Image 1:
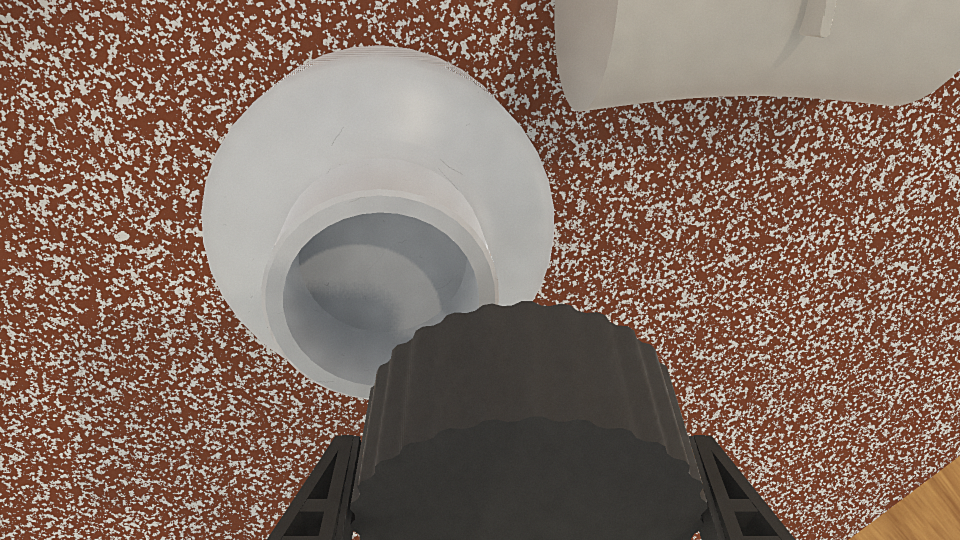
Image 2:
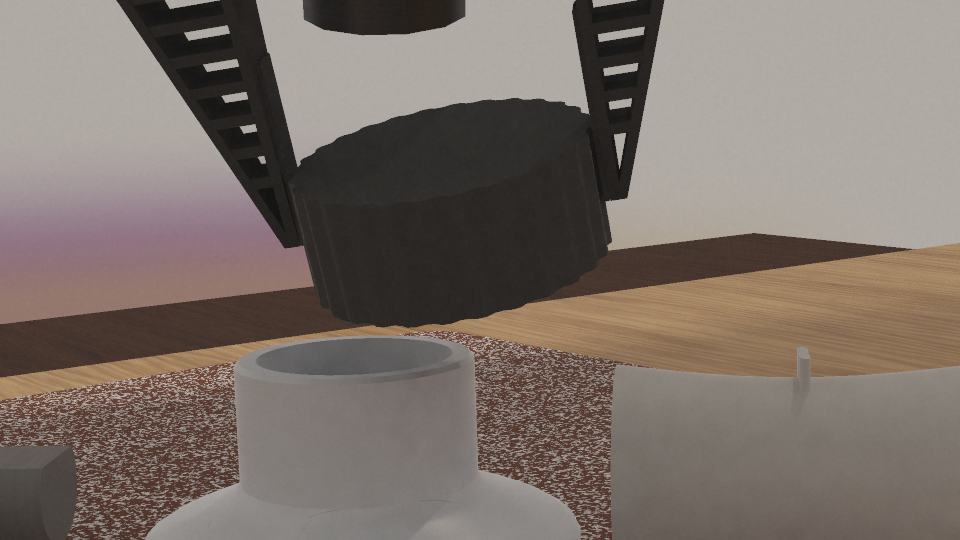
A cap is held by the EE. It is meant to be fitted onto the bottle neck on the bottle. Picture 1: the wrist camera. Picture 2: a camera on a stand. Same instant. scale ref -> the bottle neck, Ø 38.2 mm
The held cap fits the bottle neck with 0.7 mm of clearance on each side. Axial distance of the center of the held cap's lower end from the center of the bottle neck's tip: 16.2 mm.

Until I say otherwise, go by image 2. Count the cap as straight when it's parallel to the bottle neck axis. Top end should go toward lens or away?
away

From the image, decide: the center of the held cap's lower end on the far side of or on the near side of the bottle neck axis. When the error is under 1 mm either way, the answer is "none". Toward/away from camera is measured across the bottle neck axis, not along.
Near side

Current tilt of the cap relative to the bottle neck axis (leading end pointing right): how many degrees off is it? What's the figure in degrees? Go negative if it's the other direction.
10

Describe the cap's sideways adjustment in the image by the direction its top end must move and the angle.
Right, 10°
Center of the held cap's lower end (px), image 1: [520, 412]
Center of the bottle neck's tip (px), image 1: [383, 304]
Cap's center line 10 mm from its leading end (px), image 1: [523, 471]
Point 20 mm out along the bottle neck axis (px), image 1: [381, 373]
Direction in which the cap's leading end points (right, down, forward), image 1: [0.00, -0.63, 0.77]
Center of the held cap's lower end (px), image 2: [463, 261]
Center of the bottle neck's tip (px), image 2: [354, 355]
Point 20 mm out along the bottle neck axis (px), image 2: [349, 230]
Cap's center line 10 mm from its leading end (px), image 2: [450, 199]
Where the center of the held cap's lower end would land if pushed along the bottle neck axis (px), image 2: [466, 368]
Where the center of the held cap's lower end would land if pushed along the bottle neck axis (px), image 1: [502, 354]

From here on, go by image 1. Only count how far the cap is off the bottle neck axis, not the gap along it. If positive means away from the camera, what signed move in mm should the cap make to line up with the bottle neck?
-13 mm

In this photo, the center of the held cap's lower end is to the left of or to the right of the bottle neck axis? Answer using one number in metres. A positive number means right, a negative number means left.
0.018

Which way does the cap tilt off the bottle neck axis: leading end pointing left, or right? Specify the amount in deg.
9 deg right

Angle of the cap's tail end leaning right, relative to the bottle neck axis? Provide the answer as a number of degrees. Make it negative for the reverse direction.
-9
